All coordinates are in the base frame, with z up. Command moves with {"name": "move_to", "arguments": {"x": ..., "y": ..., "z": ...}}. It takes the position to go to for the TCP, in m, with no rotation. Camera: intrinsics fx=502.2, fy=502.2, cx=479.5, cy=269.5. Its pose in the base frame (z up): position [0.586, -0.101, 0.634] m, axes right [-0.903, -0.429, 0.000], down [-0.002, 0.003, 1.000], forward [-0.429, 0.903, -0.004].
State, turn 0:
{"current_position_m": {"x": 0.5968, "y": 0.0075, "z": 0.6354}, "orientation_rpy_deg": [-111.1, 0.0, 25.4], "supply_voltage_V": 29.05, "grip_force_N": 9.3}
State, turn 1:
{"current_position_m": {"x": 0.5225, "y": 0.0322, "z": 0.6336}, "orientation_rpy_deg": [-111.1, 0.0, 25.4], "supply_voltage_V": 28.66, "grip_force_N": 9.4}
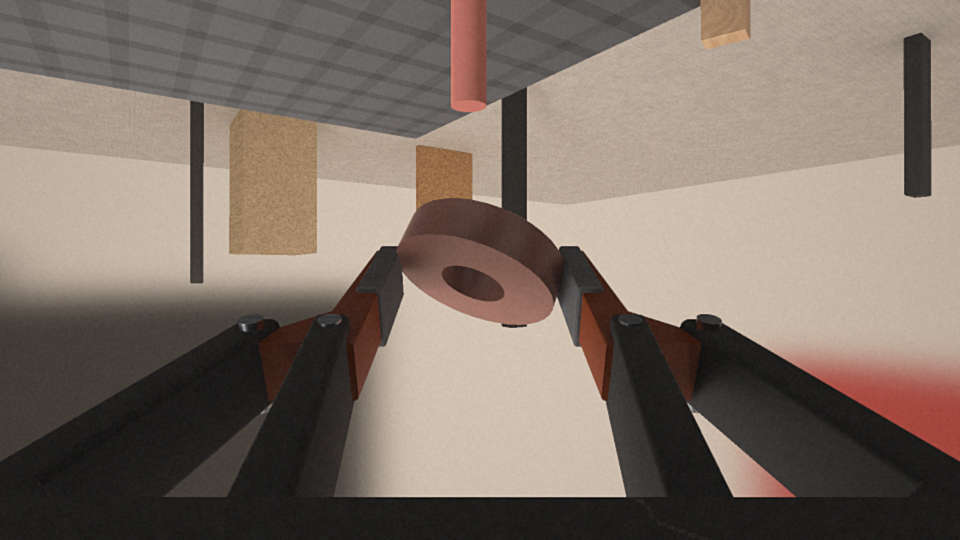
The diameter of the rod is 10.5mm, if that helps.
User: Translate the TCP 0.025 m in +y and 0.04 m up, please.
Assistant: {"name": "move_to", "arguments": {"x": 0.5225, "y": 0.0572, "z": 0.6736}}
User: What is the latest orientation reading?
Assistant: [-111.1, 0.0, 25.4]
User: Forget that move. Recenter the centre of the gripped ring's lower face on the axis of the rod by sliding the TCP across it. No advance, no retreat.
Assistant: {"name": "move_to", "arguments": {"x": 0.5259, "y": 0.0370, "z": 0.6336}}
